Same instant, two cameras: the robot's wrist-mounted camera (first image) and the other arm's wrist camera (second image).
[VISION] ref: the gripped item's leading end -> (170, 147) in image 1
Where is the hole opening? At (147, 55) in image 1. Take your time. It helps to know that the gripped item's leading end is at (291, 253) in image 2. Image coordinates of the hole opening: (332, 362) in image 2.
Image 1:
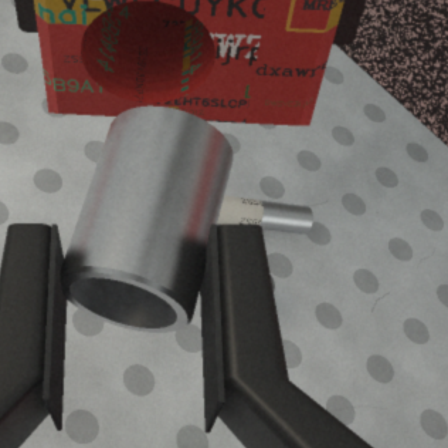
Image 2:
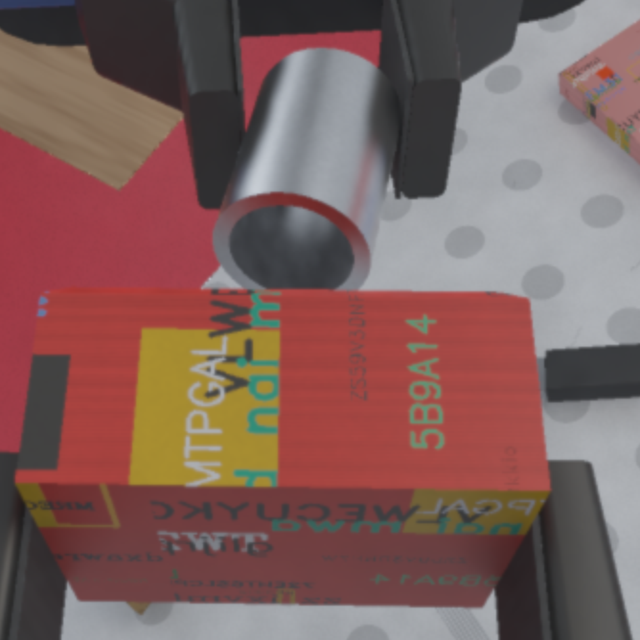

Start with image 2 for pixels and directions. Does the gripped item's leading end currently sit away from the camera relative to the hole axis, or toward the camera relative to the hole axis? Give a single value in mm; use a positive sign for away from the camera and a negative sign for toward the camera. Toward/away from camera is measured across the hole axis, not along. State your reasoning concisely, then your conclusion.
Image 2: leading end at (291, 253), hole at (332, 362)
Image 1: leading end at (170, 147), hole at (147, 55)
Let g be the gap along the axis, d the offset away from image 2's camera, and s the offset to the right in image 2
s ≈ -4.7 mm
In image 2 it looks 13.0 mm out along the axis: 0.86 g - 0.52 d - 0.01 s = 13.0
In image 1 it looks 13.0 mm out along the axis: 0.68 g + 0.73 d + 0.02 s = 13.0
Solving: g = 16.6 mm, d = 2.5 mm
Answer: 2.5
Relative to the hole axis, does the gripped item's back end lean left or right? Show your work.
Leading end at (291, 253)
20 mm back along its center line: (321, 140)
If it were straight, that would be at (292, 124)
The difference has a component of 28.7 px right
At about 7.84 px/mm, that's 28.7 / 7.84 = 3.7 mm
Its back end leans asin(3.7 / 20) = 11° that way, so its leading end points left
Answer: right
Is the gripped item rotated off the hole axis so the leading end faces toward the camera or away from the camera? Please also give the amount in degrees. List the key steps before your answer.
Leading end at (291, 253)
20 mm back along its center line: (321, 140)
If it were straight, that would be at (292, 124)
The difference has a component of 13.4 px away from the camera
At about 5.58 px/mm, that's 13.4 / 5.58 = 2.4 mm
Its back end leans asin(2.4 / 20) = 7° that way, so its leading end points toward the camera
Answer: 7 deg toward
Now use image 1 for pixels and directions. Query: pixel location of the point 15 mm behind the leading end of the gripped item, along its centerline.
(144, 232)
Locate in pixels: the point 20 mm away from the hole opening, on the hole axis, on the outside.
(137, 151)
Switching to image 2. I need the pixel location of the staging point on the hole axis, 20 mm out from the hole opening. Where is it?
(330, 216)
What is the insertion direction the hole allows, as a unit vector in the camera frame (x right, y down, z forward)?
[-0.02, 0.90, -0.44]
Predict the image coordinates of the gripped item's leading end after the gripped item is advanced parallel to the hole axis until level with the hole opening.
(289, 374)
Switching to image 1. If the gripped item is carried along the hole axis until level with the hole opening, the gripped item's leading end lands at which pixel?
(175, 68)
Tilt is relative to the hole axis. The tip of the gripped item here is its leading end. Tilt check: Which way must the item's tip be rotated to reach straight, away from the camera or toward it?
The tip must be rotated 7° away from the camera.
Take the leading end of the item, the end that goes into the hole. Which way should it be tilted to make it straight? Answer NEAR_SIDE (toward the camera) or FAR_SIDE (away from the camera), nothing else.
FAR_SIDE
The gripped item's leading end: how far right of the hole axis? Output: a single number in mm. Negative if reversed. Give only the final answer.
4.7
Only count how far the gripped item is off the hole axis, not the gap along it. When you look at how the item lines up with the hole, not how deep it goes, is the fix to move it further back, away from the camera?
No
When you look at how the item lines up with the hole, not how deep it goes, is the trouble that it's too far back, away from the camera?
Yes
